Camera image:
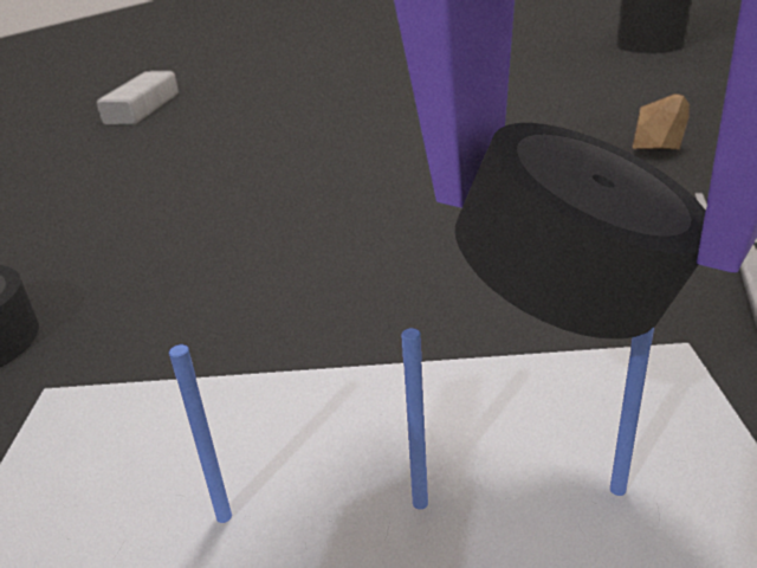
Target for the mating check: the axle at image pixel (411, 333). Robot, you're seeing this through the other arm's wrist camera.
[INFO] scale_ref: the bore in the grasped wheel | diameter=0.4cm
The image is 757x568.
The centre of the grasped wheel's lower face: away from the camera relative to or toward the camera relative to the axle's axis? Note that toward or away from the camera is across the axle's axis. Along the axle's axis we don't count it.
Away
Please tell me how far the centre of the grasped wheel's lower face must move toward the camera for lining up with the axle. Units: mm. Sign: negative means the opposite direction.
9.2
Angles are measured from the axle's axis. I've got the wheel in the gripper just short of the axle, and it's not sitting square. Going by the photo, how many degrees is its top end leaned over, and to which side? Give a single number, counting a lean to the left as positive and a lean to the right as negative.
-21°
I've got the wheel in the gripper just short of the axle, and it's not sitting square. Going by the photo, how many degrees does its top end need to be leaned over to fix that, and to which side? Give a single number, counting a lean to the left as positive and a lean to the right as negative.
21°
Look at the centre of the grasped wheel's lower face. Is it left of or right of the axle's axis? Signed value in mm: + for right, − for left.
25.8
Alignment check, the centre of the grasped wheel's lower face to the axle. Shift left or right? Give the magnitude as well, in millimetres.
Left, 25.8 mm
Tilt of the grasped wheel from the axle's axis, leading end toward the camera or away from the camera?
Away
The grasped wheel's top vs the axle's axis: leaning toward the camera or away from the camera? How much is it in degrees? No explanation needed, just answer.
Toward, 2°
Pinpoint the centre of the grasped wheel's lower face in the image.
[555, 266]
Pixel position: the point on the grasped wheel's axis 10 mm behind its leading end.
[581, 221]
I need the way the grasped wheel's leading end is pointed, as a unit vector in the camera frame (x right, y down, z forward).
[-0.29, 0.77, 0.57]
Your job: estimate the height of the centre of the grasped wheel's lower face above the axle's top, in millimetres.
9.0 mm
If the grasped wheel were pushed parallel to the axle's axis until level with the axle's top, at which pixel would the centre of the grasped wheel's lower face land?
[552, 307]
